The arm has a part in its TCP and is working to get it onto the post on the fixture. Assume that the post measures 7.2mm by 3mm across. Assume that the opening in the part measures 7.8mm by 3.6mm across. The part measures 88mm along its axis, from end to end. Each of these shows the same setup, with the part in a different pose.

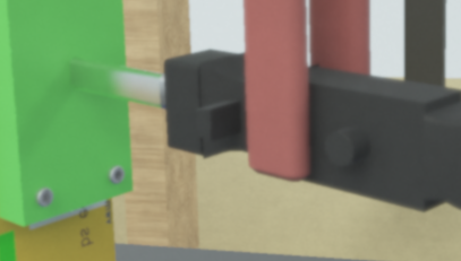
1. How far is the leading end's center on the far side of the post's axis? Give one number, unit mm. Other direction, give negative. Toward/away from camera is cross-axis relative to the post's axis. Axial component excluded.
0.1
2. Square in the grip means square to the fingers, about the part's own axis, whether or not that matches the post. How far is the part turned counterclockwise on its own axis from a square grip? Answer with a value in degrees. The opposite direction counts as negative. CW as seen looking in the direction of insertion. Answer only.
0
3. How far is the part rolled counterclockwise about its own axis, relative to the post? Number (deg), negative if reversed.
0
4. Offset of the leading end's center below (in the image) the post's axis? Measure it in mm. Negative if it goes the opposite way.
0.2
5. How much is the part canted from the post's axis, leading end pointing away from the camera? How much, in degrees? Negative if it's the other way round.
0
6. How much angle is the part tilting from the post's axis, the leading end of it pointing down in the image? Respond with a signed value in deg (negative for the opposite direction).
0
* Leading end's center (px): (189, 97)
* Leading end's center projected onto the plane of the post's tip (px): (167, 93)

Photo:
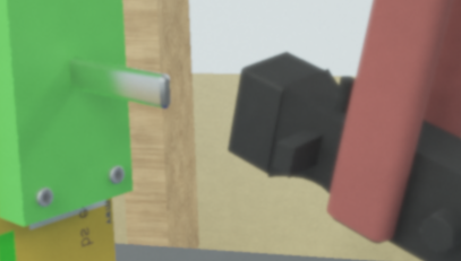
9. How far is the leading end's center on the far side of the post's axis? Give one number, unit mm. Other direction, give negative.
-0.6
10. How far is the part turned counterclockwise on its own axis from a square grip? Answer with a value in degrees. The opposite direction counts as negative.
0
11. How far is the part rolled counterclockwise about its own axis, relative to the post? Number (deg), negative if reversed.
3
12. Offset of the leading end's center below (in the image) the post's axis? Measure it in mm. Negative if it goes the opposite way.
-1.7
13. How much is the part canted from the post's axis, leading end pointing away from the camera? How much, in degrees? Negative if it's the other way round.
-9
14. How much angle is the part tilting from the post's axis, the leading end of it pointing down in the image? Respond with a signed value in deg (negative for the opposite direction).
-14
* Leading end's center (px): (257, 101)
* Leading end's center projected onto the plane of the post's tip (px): (167, 83)

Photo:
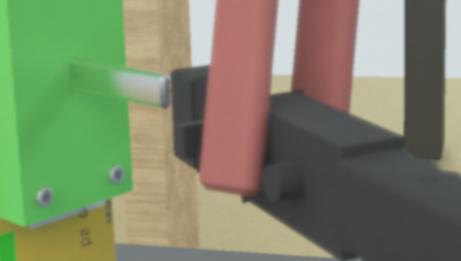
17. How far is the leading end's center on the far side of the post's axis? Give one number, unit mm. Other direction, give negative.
0.7
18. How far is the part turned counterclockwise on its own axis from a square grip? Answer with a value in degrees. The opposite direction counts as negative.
16
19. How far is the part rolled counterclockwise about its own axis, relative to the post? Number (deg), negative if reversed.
0
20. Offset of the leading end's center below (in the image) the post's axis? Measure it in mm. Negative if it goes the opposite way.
1.9
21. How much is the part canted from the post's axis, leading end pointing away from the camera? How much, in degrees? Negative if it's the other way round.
18
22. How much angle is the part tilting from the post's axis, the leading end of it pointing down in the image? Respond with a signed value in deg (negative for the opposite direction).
-7
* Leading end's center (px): (203, 109)
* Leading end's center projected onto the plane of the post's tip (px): (168, 101)

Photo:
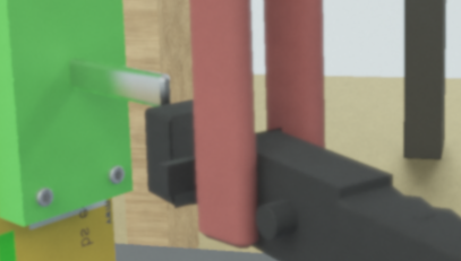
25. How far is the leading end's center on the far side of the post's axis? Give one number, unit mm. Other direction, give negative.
3.6
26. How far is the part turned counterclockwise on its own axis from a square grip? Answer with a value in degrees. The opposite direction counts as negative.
1
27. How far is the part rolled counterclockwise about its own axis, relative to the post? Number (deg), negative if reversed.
0
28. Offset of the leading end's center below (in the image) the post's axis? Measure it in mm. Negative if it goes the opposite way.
10.1
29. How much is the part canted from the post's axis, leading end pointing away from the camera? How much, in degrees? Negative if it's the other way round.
11
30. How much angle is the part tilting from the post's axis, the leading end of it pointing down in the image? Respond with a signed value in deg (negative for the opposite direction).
-6
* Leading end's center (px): (174, 144)
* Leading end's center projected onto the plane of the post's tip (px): (168, 143)

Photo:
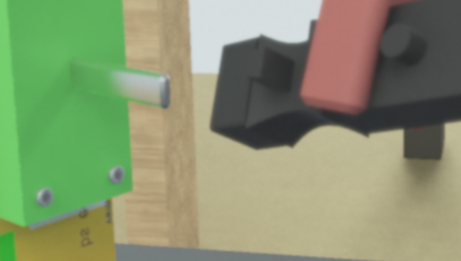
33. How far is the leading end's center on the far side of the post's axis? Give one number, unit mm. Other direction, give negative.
4.1
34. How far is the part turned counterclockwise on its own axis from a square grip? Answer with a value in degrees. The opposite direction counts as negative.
-10
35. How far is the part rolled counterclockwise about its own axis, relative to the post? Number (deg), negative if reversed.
-30
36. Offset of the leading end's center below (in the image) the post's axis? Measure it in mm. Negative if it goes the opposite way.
-1.7
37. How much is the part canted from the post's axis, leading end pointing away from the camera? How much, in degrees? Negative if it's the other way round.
5
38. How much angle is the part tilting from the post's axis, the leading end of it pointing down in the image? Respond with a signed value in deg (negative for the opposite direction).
15
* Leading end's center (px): (240, 97)
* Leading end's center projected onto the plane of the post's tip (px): (183, 86)

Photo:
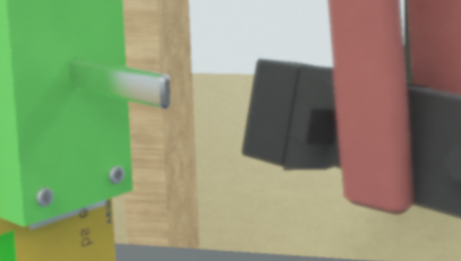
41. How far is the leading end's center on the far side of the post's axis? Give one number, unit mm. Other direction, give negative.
-0.7
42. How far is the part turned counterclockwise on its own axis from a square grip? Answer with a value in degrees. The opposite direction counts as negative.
-18
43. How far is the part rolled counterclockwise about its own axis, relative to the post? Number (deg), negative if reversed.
-14
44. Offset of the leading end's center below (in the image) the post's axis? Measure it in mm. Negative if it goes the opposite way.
-1.0
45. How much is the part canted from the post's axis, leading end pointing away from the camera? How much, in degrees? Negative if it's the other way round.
-2
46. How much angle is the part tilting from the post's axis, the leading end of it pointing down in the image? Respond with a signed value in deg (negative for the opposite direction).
-2
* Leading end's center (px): (271, 108)
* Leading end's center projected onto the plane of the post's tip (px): (166, 86)

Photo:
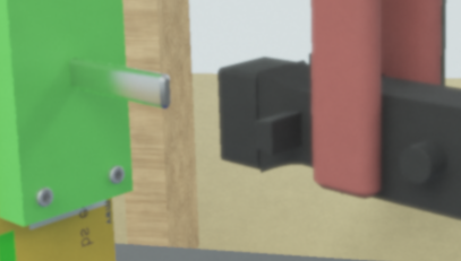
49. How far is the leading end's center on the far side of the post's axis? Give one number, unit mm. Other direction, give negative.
0.0
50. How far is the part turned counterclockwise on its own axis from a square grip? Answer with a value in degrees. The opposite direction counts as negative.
0
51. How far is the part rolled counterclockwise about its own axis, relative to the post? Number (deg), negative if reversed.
0
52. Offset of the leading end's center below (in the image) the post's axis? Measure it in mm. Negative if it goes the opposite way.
0.0
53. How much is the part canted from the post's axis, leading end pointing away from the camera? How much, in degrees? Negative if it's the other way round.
0
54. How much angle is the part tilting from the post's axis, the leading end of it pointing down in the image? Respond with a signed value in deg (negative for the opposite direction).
0
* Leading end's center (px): (243, 107)
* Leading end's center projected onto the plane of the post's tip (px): (167, 92)

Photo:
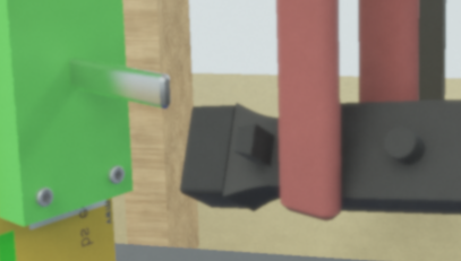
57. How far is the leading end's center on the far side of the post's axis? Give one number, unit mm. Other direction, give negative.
6.1
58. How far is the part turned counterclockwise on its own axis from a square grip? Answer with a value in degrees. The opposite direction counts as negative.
-30
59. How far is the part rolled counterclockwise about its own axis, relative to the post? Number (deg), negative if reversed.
-30
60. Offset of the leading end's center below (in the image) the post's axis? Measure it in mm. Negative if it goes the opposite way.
11.3
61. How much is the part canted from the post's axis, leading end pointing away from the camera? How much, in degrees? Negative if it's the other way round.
-12
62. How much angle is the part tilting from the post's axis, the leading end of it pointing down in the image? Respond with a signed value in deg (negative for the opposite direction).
12
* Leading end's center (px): (202, 157)
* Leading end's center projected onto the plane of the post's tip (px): (175, 150)
